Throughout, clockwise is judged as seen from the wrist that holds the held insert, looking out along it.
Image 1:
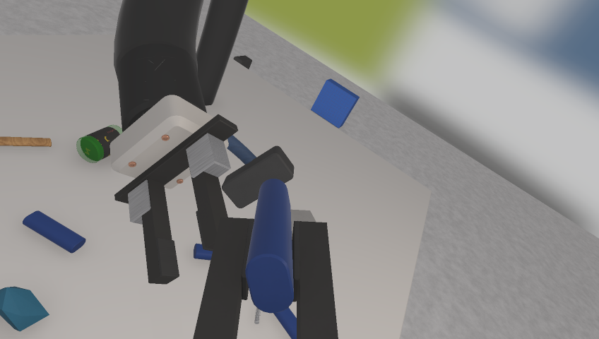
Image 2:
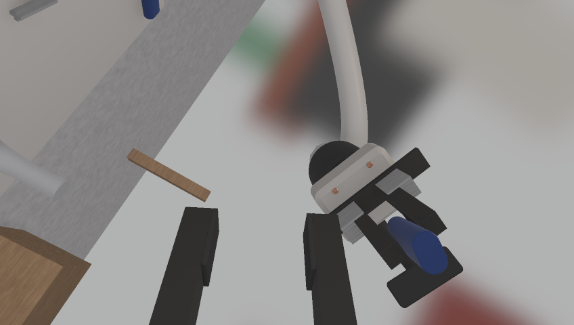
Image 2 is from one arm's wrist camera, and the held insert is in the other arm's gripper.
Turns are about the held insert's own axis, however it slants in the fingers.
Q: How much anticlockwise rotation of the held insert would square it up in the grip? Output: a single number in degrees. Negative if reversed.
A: -13
